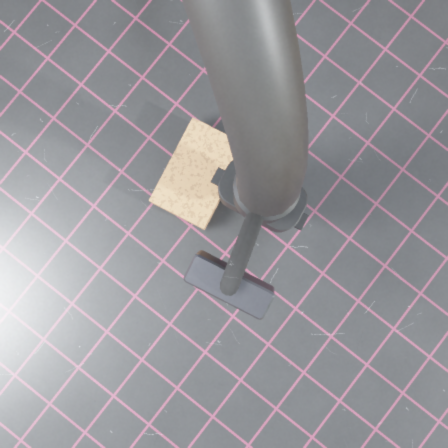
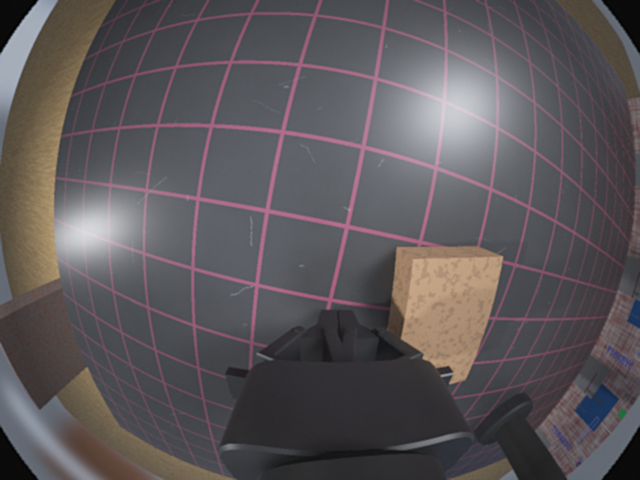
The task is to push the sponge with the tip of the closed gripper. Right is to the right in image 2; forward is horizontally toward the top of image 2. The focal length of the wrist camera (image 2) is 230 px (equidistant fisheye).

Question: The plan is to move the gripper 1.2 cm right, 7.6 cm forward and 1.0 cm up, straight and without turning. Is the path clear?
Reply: Yes

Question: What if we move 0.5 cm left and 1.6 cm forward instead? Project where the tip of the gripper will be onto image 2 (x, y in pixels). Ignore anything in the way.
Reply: (328, 299)

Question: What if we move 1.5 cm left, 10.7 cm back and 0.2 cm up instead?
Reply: (314, 421)

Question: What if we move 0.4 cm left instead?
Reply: (330, 321)

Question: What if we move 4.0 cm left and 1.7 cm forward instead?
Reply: (268, 295)
